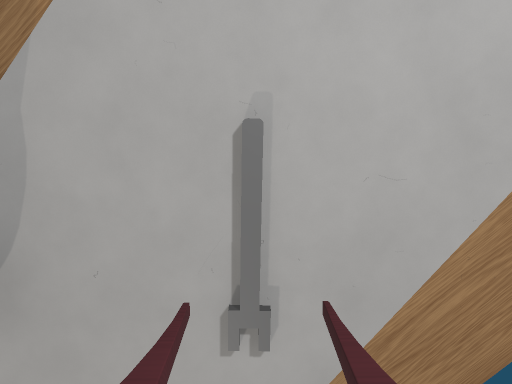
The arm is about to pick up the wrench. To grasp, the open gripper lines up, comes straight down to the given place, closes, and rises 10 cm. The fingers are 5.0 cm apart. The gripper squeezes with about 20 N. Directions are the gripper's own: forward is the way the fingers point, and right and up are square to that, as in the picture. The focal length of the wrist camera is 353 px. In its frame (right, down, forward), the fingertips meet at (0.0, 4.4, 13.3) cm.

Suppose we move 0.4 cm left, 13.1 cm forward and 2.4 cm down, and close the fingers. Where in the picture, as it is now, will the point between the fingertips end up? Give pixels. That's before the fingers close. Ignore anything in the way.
(249, 249)

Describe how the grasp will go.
It's held firmly, and lifts cleanly.

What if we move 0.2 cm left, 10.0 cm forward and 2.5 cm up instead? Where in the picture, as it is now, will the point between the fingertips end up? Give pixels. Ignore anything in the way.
(252, 193)

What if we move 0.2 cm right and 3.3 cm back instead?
(264, 366)

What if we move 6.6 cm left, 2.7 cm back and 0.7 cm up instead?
(35, 333)

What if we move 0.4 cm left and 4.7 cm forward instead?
(248, 261)

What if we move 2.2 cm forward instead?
(255, 282)

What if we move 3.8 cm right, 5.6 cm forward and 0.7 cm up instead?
(326, 242)

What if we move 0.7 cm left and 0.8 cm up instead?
(237, 287)

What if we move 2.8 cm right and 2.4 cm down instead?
(328, 363)
